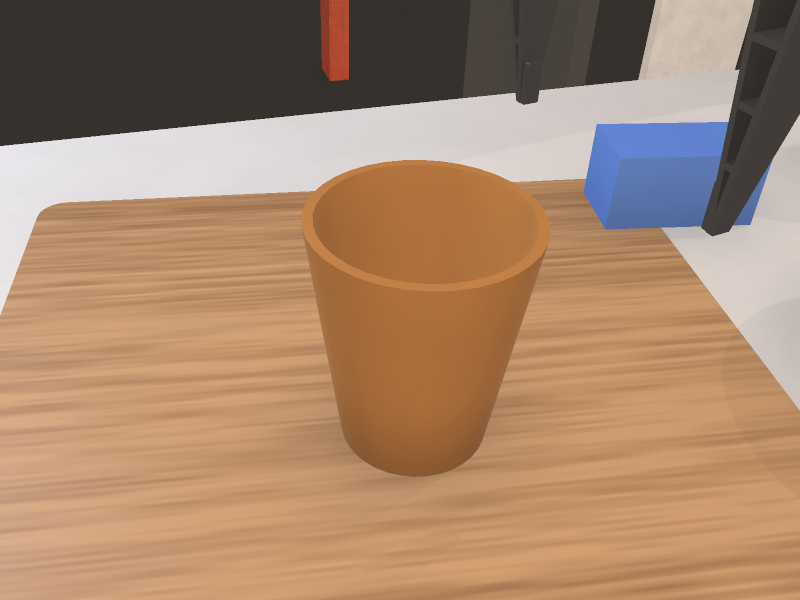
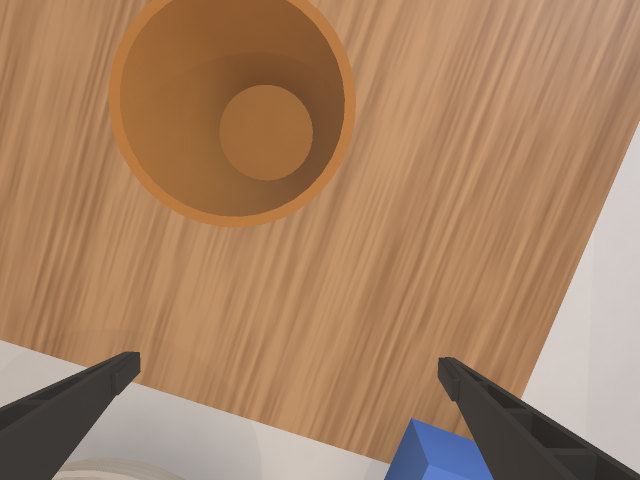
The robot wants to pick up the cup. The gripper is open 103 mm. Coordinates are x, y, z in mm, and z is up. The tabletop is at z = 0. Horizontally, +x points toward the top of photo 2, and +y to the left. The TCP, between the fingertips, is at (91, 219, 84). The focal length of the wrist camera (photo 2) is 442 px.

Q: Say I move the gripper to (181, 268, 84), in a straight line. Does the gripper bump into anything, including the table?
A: Yes

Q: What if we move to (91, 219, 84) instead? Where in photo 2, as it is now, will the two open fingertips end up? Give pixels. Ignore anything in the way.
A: (141, 361) and (437, 367)
